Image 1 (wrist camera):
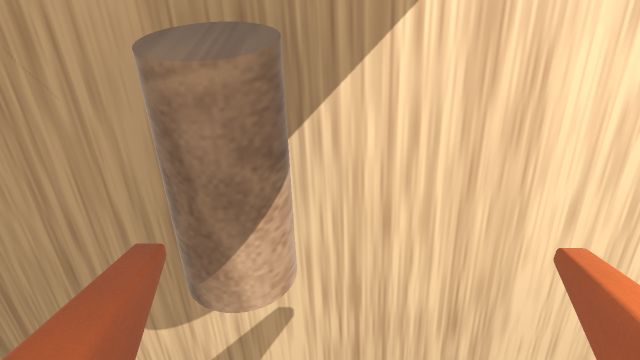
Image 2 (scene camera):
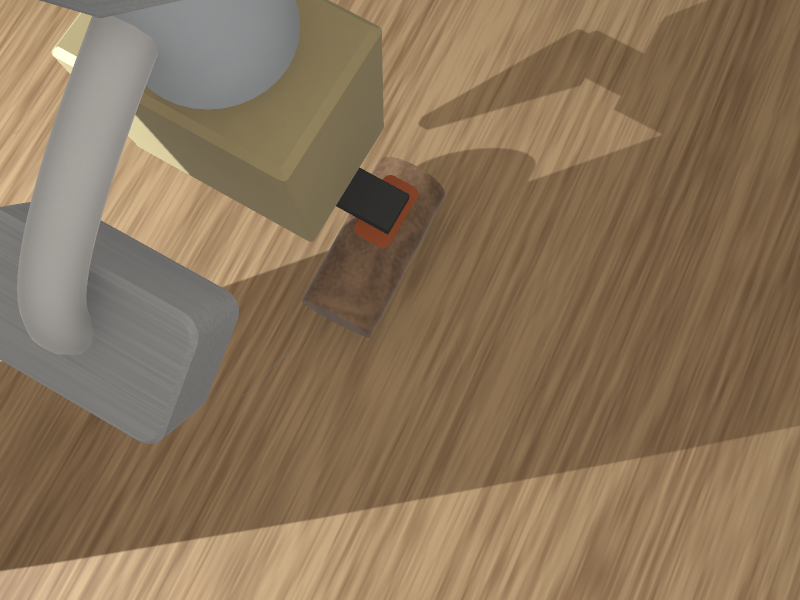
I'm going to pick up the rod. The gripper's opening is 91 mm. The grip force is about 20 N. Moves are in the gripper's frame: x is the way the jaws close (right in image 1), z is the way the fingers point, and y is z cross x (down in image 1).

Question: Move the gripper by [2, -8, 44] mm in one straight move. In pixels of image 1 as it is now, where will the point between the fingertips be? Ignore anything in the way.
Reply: [356, 137]

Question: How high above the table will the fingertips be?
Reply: 27 mm

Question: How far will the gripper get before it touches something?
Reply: About 32 mm

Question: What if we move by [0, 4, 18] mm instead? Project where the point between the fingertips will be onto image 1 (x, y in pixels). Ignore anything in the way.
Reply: [355, 220]
